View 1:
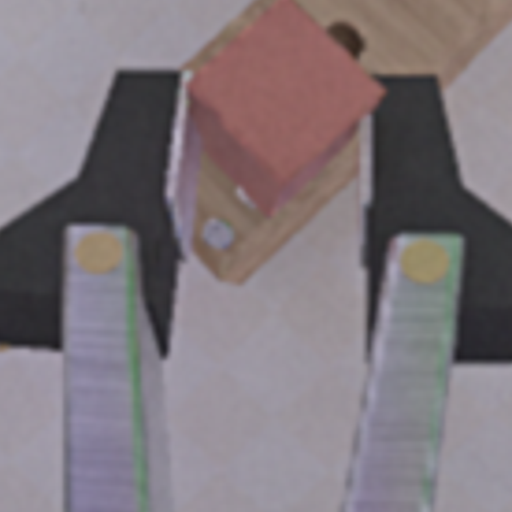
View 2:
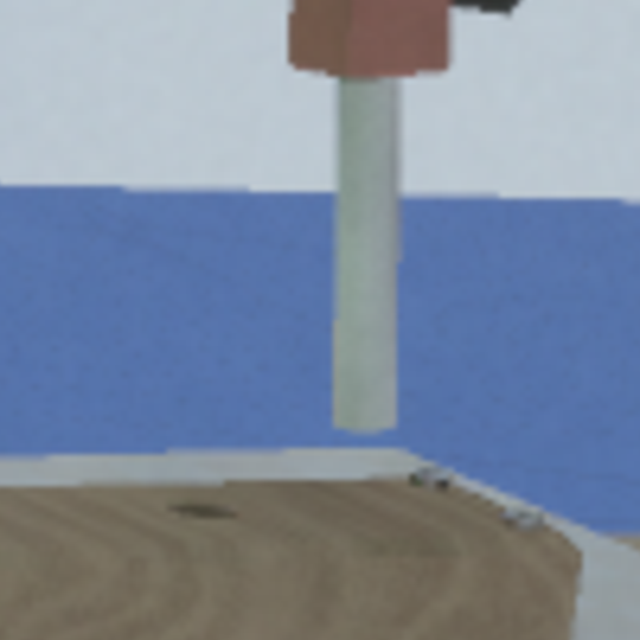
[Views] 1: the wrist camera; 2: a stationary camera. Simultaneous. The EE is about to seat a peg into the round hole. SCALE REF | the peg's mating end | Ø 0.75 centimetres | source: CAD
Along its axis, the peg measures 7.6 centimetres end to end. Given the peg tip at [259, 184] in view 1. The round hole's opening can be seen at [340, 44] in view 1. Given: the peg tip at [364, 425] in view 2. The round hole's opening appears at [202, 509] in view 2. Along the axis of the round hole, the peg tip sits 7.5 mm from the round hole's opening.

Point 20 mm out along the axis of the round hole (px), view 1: [339, 14]
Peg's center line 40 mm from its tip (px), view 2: [368, 85]
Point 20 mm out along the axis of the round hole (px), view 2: [221, 339]
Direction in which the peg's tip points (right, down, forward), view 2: [0.01, 0.93, 0.36]
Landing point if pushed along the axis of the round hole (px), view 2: [356, 487]
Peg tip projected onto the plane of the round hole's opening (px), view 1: [263, 189]

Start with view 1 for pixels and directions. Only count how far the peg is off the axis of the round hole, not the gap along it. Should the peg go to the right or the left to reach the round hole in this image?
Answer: The right

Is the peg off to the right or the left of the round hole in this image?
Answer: The left

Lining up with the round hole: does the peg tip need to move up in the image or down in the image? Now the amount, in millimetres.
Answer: Up, 25.2 mm

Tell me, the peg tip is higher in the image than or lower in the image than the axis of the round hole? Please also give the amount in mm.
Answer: Lower, 25.2 mm

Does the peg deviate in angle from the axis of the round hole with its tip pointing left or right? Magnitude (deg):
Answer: Left, 6°

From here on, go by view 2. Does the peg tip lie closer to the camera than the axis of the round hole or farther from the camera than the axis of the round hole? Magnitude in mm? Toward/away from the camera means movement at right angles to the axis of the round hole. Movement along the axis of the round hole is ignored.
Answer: Farther, 21.8 mm

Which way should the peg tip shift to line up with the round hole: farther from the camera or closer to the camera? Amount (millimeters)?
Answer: Closer, 21.8 mm

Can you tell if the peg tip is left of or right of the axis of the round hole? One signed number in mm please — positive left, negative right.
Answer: -17.9

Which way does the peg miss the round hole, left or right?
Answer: right
